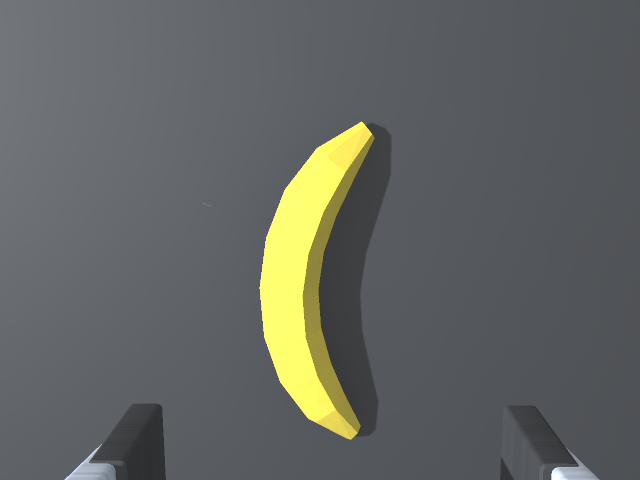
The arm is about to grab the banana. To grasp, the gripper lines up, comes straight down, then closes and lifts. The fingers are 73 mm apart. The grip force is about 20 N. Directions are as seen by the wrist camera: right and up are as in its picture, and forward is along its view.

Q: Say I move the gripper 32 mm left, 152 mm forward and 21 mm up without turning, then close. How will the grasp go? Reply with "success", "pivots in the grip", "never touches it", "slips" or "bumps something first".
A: success

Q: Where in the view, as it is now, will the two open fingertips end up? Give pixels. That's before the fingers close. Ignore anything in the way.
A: [176, 290] and [334, 290]
